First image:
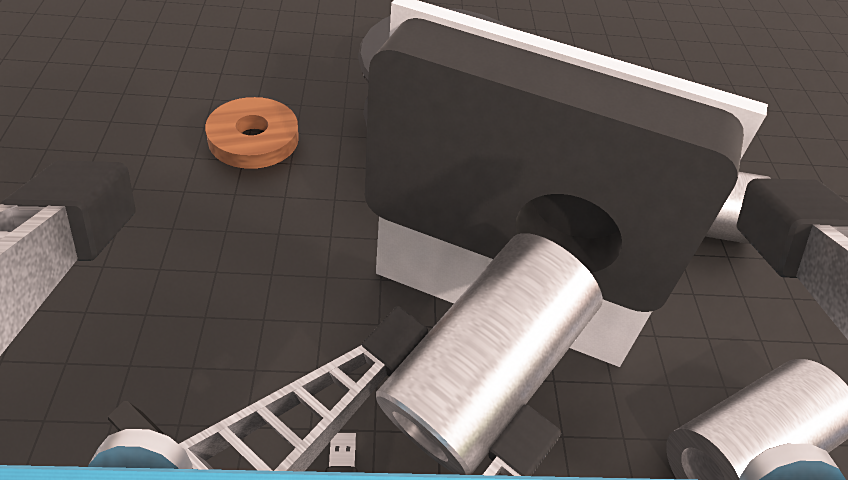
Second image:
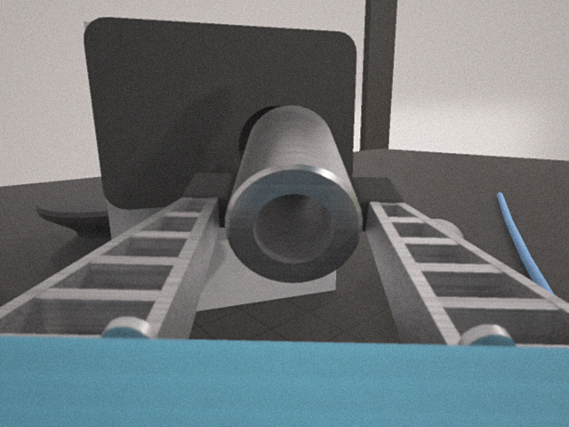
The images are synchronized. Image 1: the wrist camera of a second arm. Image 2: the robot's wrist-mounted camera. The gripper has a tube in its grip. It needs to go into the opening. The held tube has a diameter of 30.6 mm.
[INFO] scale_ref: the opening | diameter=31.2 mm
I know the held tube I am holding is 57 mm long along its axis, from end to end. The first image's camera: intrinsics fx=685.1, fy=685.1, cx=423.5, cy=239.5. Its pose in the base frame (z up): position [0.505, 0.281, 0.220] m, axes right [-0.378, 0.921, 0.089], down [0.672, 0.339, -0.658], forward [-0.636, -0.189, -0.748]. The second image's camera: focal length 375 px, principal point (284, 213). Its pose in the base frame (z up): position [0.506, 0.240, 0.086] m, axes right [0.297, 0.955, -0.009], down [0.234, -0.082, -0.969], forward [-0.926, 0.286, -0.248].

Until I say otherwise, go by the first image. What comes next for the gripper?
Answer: Swing the tube's back end 17° right and 14° towards the camera, pivoting on its tip. Then push it straight in.
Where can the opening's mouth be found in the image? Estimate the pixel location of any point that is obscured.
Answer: (567, 235)
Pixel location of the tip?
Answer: (554, 274)
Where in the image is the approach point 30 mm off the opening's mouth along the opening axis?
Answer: (539, 311)
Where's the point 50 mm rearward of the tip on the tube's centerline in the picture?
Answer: (439, 413)
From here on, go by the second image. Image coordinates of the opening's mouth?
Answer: (277, 146)
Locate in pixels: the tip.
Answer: (290, 149)
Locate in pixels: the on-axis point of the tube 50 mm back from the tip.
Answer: (293, 214)
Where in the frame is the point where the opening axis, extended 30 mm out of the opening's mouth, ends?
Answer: (303, 152)
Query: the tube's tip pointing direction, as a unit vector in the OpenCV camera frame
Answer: [0.00, -0.46, 0.89]
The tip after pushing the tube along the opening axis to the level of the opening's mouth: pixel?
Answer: (278, 146)
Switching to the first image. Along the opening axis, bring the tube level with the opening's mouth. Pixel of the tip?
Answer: (568, 235)
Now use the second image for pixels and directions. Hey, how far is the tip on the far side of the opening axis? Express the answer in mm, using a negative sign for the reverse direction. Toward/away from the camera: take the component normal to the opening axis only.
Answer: 0.2
